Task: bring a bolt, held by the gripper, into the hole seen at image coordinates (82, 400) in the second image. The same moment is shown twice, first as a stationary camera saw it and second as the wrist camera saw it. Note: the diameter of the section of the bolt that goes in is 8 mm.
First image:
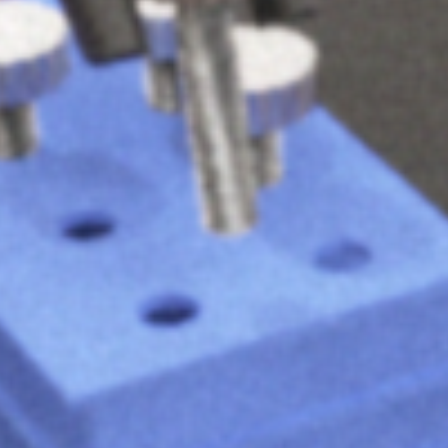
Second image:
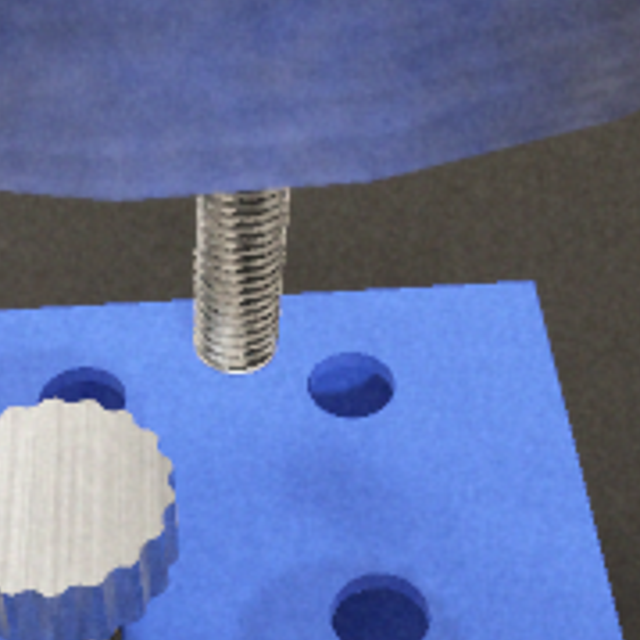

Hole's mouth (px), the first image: (341, 256)
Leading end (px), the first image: (231, 223)
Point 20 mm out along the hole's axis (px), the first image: (334, 128)
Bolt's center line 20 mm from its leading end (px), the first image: (214, 95)
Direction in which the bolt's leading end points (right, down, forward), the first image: [0.08, 0.84, 0.54]
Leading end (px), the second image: (235, 346)
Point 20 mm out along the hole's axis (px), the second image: (62, 248)
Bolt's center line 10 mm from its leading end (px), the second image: (239, 266)
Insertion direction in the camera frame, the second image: [0.01, 0.78, 0.63]
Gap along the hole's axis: 8.8 mm
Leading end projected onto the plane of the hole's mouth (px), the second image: (238, 410)
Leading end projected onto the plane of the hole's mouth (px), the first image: (234, 279)
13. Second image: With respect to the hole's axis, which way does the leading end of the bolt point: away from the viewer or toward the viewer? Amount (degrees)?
0.4° toward
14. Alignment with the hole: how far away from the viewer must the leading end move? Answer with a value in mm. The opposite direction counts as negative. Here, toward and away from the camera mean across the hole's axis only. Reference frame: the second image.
+3.3
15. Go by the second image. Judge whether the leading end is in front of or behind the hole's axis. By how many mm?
3.3 mm in front
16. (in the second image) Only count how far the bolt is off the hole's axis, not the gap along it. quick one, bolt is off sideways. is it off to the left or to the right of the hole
to the right
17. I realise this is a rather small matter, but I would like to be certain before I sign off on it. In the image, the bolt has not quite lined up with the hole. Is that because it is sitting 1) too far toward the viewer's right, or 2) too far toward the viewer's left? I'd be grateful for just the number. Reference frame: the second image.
1
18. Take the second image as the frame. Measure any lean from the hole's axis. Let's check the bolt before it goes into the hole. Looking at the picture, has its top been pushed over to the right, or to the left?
Right
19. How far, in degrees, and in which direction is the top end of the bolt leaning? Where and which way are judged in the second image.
3.9° to the right
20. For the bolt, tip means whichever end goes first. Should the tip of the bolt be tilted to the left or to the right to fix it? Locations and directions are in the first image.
The tip should be tilted to the left.
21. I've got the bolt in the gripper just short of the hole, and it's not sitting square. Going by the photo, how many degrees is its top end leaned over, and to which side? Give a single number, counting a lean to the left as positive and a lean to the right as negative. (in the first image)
3.2°
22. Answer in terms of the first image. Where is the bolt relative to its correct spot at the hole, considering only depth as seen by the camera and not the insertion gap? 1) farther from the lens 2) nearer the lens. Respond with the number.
2
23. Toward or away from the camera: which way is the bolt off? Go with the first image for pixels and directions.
Toward the camera
